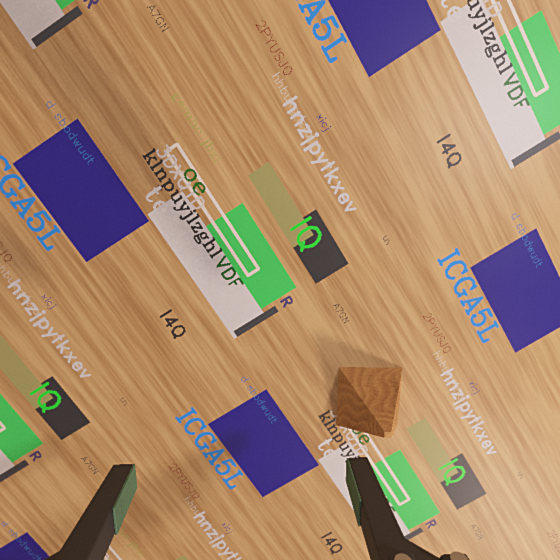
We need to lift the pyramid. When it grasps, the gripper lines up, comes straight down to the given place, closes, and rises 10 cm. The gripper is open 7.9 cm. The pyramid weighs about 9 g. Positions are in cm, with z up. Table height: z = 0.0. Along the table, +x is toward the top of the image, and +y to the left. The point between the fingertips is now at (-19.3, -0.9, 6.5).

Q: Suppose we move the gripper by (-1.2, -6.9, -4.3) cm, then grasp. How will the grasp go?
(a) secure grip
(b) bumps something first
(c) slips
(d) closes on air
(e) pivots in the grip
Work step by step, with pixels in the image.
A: Open fingertips: (308, 435) and (467, 430)
Their height above the table: 2.2 cm
Way in: clear.
The fingers overlap it by 1.1 cm from their tips.
Width at the pads: 1.4 cm
Once gripped, the pads press on it about 25° from head-on.
Weight: about 9 g
Center of mass: (373, 405), 0.5 cm horizontally from the middle of where it's gripped
The pads can hold that.
Answer: a

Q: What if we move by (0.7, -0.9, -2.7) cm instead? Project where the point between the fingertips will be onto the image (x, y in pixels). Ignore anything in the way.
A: (265, 416)

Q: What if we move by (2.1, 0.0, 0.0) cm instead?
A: (240, 423)
